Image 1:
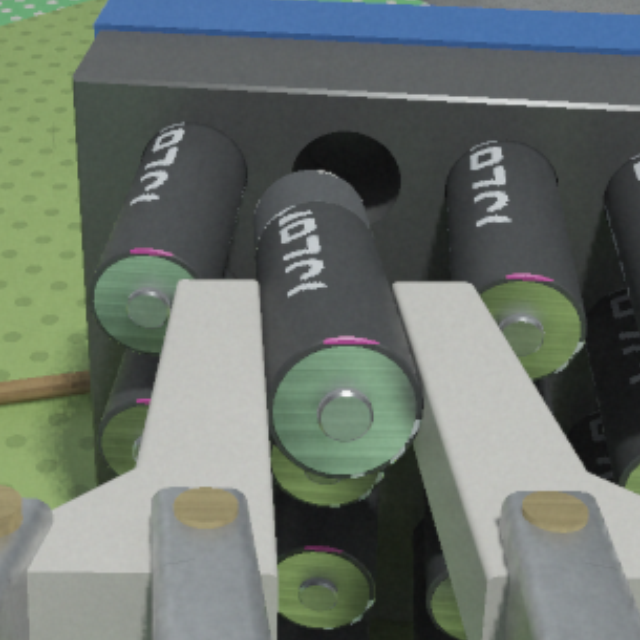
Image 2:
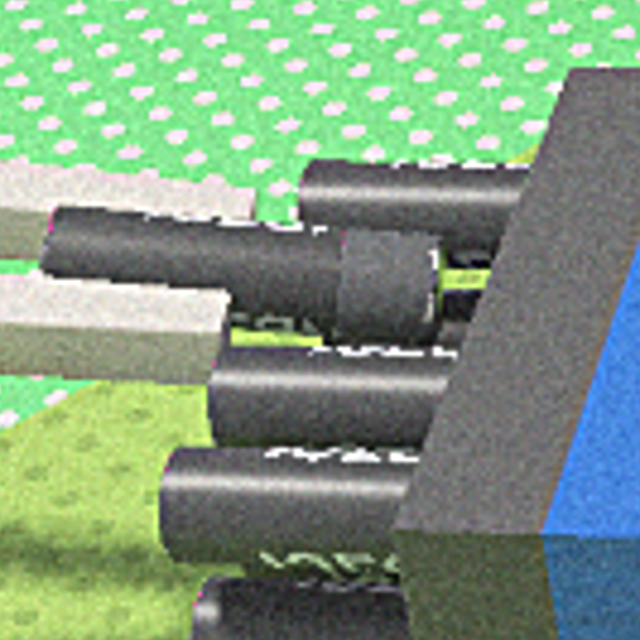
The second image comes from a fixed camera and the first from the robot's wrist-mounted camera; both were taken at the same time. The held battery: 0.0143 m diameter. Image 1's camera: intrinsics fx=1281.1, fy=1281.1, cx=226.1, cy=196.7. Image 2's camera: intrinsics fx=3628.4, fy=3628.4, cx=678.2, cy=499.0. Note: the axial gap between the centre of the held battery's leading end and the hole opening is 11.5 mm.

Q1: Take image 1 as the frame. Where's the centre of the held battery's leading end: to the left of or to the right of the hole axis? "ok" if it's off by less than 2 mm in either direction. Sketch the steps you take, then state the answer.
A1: Tip at [309, 222], hole at [345, 181]
Gap along the axis ≈ 11.5 mm
Pushed straight in, it lands at [315, 181]
Its miss has a component of 29.7 px to the left
Scale that way ≈ 7.48 px/mm
Offset = 29.7 / 7.48 = 4.0 mm
Answer: Left
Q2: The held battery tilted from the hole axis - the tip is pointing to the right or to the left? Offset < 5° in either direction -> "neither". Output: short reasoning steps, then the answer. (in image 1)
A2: Tip at [309, 222]
50 mm back along its center line: [344, 411]
If it were straight, that would be at [271, 485]
The difference has a component of 63.0 px to the right
At about 11.04 px/mm, that's 63.0 / 11.04 = 5.7 mm
Its back end leans asin(5.7 / 50) = 7° that way, so its tip points to the left
Answer: Left
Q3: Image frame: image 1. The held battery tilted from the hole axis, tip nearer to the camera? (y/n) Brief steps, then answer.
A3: If it were straight, the held battery would be seen about 29° from end-on
It's seen about 20° from end-on
Its back end leans 29 - 20 = 9° nearer to the camera, so its tip points further from the camera
Answer: No
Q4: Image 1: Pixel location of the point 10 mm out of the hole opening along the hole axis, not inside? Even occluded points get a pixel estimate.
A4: [341, 217]
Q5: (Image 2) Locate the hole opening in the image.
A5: [519, 309]
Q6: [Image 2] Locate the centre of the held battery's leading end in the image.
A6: [439, 291]
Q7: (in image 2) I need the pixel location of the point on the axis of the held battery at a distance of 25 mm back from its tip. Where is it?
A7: [246, 275]
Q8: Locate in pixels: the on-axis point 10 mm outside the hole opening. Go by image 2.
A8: [443, 307]
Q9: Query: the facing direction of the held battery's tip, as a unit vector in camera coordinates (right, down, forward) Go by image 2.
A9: [1.00, 0.08, -0.01]
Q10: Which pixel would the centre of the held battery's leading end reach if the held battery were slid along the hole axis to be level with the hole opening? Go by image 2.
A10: [526, 293]
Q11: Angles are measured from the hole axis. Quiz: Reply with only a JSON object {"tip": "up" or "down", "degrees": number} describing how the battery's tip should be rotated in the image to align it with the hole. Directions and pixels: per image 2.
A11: {"tip": "up", "degrees": 3}
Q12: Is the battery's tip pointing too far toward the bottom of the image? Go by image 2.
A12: Yes
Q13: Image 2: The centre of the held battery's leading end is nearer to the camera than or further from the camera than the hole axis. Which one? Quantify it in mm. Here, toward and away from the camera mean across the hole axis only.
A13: 3.4 mm further
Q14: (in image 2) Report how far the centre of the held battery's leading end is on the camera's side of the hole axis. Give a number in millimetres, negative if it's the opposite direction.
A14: -3.4
